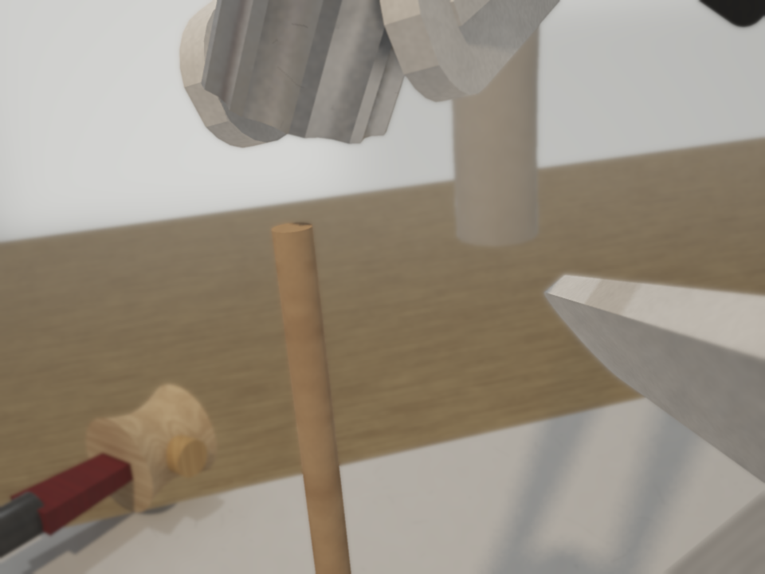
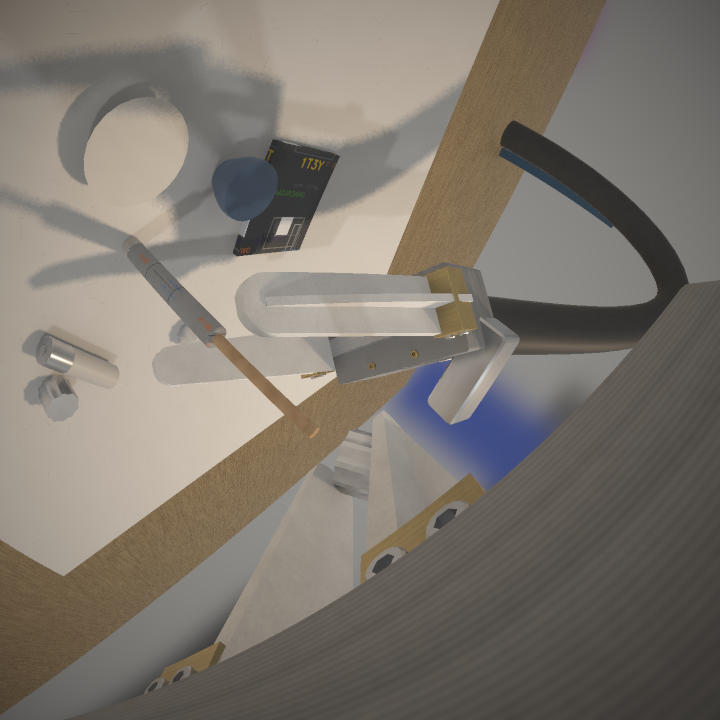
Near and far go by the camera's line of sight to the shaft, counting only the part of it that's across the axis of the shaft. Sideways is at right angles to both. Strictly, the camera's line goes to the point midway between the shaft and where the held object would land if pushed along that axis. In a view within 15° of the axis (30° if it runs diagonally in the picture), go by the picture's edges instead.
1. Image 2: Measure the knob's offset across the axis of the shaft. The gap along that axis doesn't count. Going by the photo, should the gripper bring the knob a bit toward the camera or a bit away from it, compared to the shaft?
A bit away from the camera, 3.1 mm.
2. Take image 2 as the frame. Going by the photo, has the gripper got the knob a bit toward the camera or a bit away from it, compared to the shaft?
A bit toward the camera, 3.1 mm.
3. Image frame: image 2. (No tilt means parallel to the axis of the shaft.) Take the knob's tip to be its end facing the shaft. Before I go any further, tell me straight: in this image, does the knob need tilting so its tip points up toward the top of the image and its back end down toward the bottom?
Yes
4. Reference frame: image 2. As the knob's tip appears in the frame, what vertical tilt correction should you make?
Tip tilted up
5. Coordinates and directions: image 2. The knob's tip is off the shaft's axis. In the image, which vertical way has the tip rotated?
Down
